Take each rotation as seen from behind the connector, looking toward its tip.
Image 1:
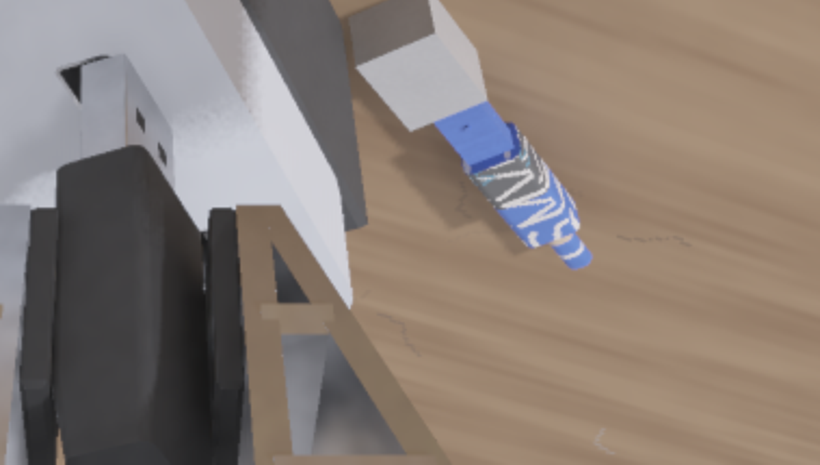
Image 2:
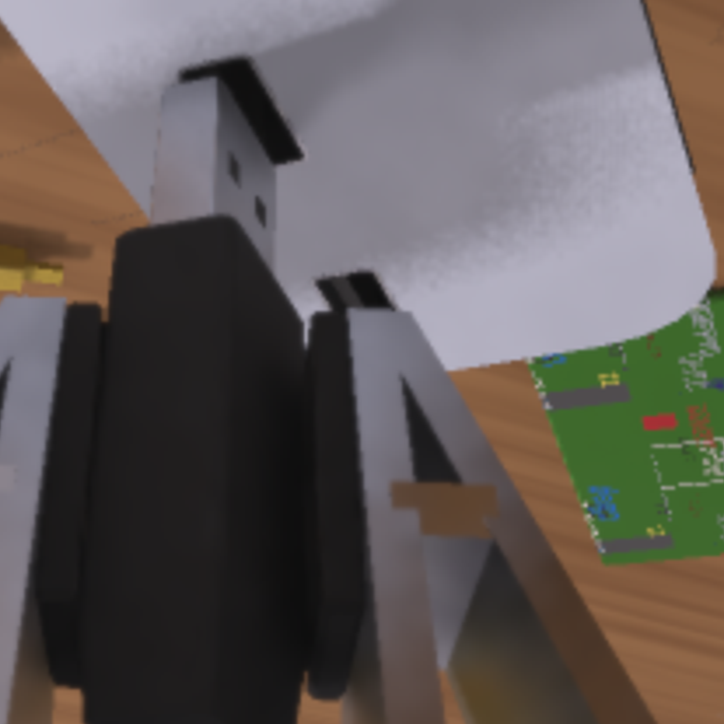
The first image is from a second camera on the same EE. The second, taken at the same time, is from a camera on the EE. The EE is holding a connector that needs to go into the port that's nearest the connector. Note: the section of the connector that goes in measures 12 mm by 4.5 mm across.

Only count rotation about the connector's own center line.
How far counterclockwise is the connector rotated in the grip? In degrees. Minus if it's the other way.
22

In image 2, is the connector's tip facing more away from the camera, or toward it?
away
